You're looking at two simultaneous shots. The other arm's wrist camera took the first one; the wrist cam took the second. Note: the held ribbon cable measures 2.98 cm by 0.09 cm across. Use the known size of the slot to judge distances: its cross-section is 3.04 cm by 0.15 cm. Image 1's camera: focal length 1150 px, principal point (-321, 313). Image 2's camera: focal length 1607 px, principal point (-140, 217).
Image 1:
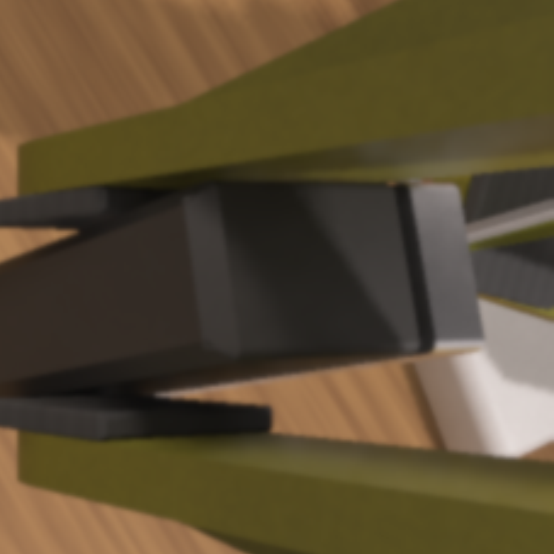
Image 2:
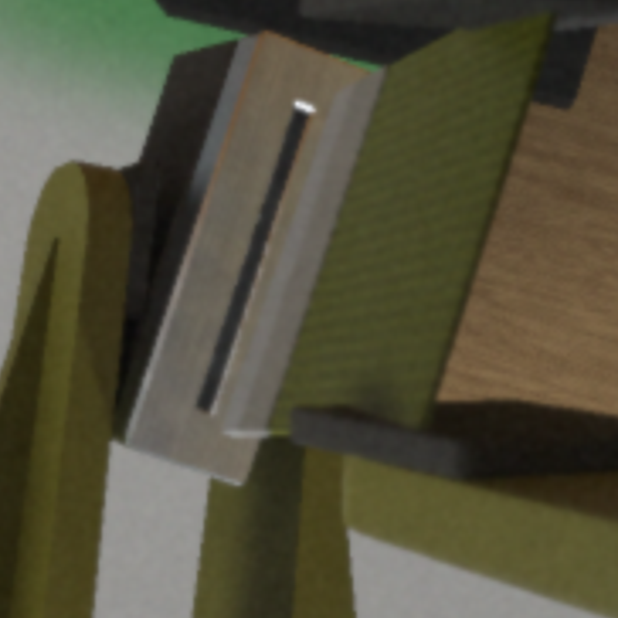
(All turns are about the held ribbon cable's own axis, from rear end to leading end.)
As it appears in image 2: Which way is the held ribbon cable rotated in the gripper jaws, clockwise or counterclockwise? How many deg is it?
21° clockwise
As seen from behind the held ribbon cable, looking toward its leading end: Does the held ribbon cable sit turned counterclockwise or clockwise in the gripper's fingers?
clockwise
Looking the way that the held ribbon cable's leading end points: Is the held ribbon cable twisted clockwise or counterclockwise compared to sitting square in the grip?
clockwise
